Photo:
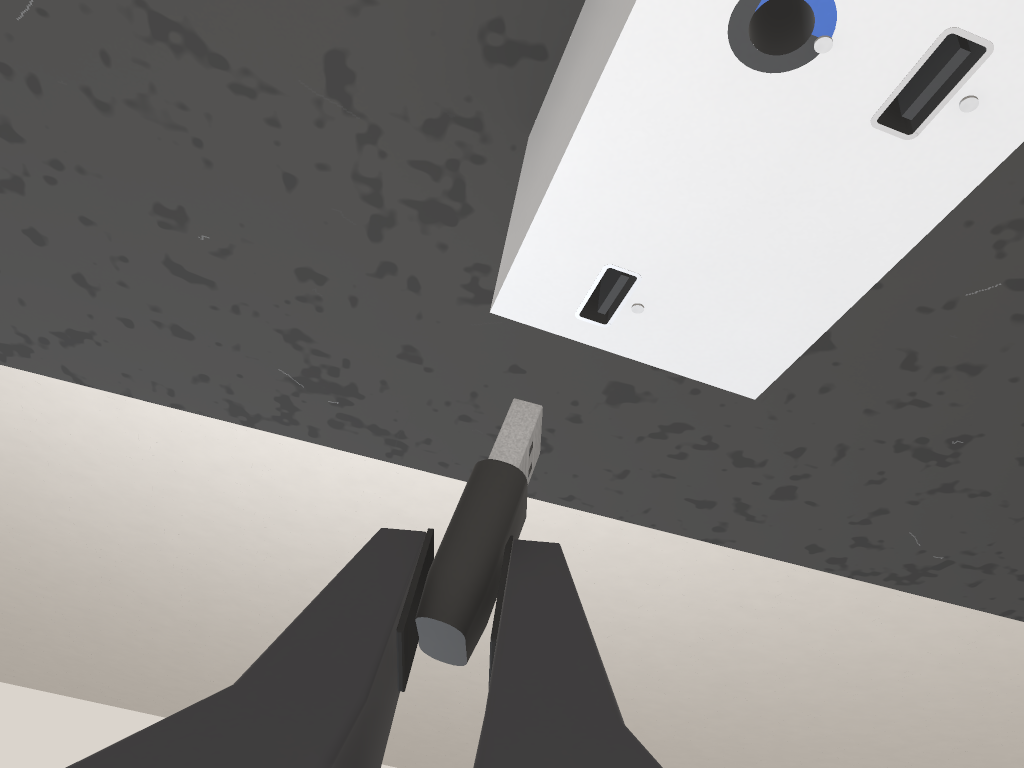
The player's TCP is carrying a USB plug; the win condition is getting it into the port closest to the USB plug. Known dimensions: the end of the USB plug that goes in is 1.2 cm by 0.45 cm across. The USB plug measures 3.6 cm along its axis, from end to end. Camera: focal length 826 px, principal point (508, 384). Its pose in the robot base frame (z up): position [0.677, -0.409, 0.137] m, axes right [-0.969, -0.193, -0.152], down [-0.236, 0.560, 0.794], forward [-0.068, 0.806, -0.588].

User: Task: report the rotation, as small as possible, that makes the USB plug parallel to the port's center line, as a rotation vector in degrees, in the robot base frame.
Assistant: [-1, -10, 0]

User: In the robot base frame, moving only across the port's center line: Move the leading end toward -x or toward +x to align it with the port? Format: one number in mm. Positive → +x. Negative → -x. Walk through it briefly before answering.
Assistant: Move to the right ≈ 9.4 mm, along [-0.99, -0.17, 0.00]
Move away from the viewer ≈ -7.2 mm, along [-0.17, 0.99, 0.00]
x: 9.4 × -0.99 + -7.2 × -0.17 = -8.1 mm
=> -8.1

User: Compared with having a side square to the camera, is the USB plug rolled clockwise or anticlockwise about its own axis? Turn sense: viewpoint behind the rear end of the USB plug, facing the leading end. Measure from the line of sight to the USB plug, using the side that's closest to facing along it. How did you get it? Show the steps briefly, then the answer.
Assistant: Across its leading end, its midline runs from (513, 422) to (541, 429)
Square to the camera, that would run from (513, 420) to (541, 431)
So it's rolled about 12° anticlockwise
=> Anticlockwise

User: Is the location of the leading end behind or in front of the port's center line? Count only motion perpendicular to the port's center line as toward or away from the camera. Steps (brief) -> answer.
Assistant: Leading end at (527, 425), port at (607, 297)
Gap along the axis ≈ 21.4 mm
Pushed straight in, it lands at (545, 319)
Its miss has a component of 30.1 px away from the viewer
Scale that way ≈ 4.16 px/mm
Offset = 30.1 / 4.16 = 7.2 mm
=> Behind

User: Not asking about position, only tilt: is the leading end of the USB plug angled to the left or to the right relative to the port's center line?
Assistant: Right

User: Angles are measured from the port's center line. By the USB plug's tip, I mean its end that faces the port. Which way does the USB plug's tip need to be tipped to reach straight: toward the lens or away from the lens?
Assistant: Toward the lens, by 3°.

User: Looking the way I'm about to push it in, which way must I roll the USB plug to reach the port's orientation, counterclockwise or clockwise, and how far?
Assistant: Clockwise, 18°.

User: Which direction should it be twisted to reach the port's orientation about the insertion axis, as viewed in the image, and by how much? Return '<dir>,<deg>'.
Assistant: clockwise,18

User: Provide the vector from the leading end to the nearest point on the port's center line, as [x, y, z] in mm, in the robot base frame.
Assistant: [-8.0, -8.7, 0.0]

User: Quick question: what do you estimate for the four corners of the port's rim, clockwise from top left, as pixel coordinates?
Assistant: (608, 266), (638, 277), (606, 325), (578, 315)

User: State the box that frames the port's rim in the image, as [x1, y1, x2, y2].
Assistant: [578, 266, 638, 325]

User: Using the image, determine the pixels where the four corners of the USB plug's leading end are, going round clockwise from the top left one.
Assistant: (513, 396), (543, 404), (540, 452), (512, 445)

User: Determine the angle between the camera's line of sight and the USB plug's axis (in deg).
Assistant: 55 degrees

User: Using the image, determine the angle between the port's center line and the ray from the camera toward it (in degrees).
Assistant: 47 degrees

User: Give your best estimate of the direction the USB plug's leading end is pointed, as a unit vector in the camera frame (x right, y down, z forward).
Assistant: [0.32, -0.73, 0.61]

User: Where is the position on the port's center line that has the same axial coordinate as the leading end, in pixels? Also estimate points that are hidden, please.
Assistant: (594, 407)

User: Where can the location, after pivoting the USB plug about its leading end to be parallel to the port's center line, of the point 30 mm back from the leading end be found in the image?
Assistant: (495, 617)
